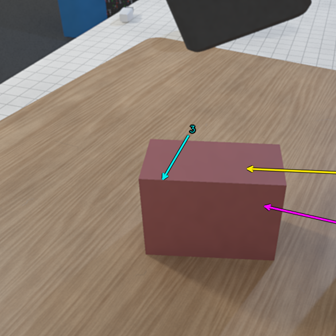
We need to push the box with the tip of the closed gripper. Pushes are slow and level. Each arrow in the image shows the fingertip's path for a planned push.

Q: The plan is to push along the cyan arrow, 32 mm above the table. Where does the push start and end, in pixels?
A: From (188, 135) to (163, 178)

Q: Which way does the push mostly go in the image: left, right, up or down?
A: down

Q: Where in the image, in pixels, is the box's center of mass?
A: (212, 199)

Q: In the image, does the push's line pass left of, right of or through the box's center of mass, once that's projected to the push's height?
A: Left of it

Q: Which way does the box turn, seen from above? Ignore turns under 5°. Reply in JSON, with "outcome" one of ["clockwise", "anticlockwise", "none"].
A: {"outcome": "anticlockwise"}
